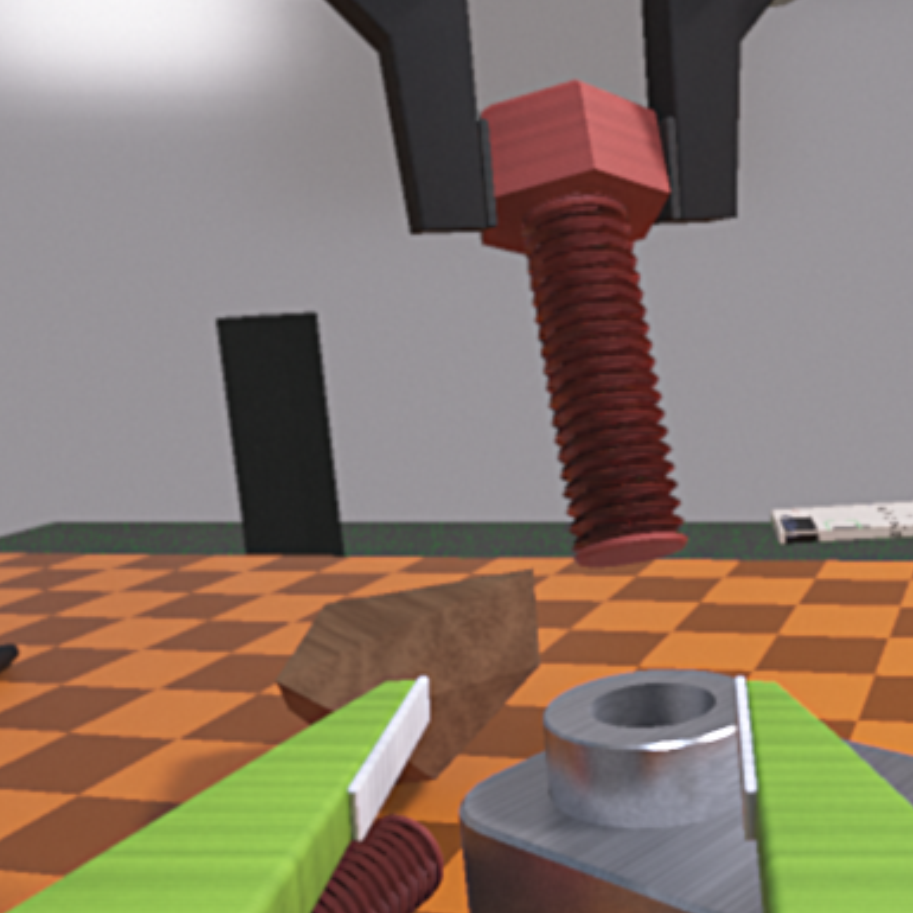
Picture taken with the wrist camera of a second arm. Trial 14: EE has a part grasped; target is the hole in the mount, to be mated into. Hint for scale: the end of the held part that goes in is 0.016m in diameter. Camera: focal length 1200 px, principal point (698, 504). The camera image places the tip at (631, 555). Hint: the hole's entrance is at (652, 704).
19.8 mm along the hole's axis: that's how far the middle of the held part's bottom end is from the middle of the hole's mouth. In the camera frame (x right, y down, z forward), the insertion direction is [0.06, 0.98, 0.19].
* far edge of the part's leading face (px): (634, 563)
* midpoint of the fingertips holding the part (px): (575, 225)
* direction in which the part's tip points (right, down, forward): [0.18, 0.96, -0.20]
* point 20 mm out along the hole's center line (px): (642, 559)
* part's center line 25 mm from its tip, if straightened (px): (619, 369)

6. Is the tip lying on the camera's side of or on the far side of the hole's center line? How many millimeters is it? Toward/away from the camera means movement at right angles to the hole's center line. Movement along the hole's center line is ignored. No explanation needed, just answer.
4.0 mm to the far side

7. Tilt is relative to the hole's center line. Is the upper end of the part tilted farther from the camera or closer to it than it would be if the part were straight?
farther
